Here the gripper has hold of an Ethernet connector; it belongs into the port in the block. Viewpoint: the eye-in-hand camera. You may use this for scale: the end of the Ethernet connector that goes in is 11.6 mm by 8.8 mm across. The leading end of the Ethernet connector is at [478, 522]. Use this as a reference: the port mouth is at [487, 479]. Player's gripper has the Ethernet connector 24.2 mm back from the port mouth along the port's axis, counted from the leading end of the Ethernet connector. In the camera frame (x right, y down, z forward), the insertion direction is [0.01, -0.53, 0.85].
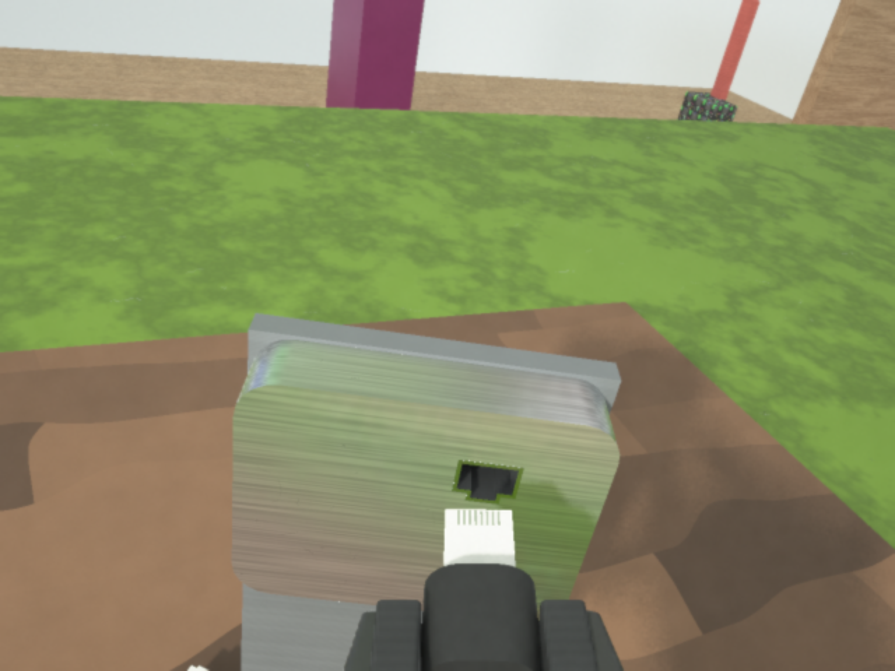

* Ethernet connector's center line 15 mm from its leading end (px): [479, 590]
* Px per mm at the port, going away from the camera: 3.5
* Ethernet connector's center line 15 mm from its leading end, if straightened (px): [480, 590]
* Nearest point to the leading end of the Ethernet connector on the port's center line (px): [492, 569]
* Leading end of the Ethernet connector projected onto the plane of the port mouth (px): [475, 434]

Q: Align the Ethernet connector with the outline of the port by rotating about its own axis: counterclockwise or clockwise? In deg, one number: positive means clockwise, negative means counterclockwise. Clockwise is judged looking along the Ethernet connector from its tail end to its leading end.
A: 9

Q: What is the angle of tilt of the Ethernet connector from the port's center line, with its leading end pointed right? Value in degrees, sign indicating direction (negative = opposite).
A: 1

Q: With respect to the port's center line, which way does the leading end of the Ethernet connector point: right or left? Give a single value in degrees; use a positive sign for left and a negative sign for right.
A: -1

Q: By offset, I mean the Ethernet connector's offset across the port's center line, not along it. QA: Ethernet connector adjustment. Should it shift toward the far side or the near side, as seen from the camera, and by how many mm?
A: Far side, 12 mm
